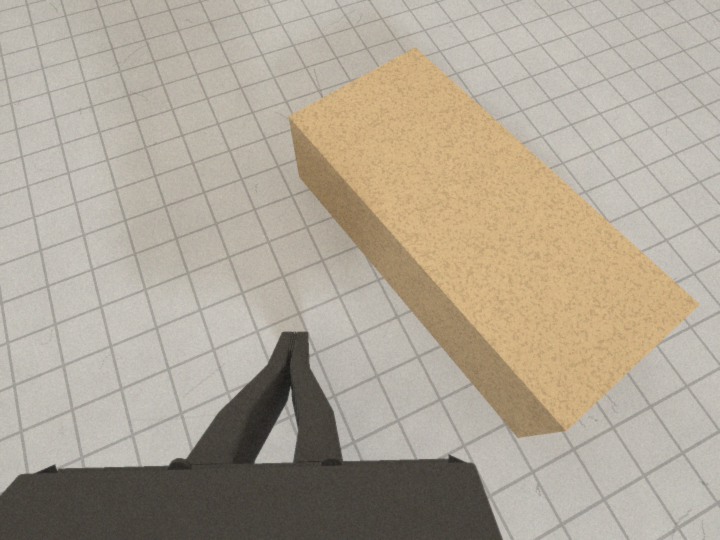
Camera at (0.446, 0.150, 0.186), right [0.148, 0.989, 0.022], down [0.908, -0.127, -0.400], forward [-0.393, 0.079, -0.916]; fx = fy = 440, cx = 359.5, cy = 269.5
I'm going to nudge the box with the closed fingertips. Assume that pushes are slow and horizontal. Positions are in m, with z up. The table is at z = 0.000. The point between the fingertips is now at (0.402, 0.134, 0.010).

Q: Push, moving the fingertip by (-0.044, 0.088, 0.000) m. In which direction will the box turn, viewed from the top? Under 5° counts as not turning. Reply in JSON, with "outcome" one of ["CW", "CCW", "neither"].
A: {"outcome": "neither"}
